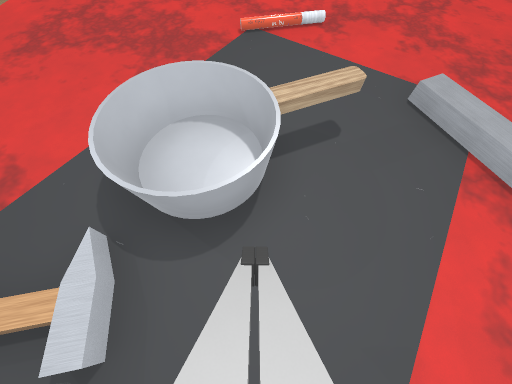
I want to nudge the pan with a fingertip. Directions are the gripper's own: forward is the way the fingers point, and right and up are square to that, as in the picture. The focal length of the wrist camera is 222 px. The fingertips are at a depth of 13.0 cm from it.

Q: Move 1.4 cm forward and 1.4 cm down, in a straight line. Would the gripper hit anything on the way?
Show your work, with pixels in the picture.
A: Path of the gripper's tip: [255, 257] to [255, 264]
Height above the table: 5.4 cm to 3.4 cm
Nothing is in the way.
Answer: No
